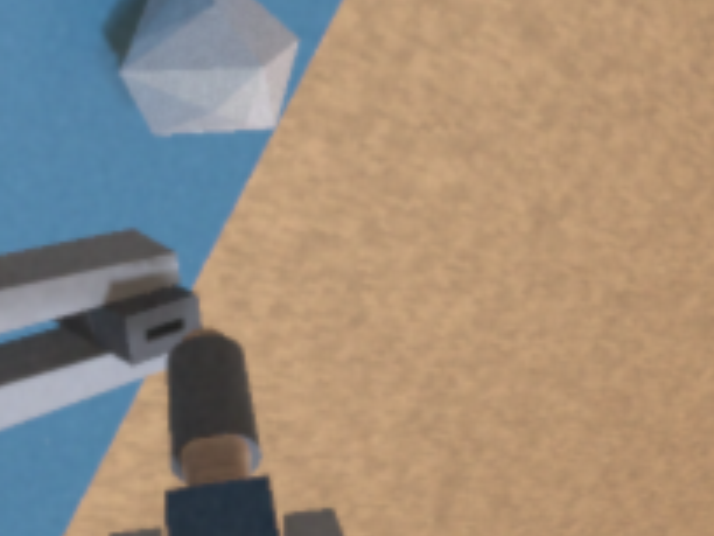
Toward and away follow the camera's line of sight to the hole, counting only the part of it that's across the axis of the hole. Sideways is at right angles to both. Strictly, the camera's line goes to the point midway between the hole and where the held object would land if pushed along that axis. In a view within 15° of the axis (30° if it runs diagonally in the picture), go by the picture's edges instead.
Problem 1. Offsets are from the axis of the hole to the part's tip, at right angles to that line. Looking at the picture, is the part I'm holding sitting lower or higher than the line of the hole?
higher
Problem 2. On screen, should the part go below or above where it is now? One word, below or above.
below
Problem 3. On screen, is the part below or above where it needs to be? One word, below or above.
above
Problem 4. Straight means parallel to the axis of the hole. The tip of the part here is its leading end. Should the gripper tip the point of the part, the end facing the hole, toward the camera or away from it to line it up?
Toward the camera
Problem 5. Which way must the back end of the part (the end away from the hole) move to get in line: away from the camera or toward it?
Away from the camera
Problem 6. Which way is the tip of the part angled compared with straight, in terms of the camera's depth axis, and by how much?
Away from the camera, 23°
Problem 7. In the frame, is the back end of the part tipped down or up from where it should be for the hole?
down
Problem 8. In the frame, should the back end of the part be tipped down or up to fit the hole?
up
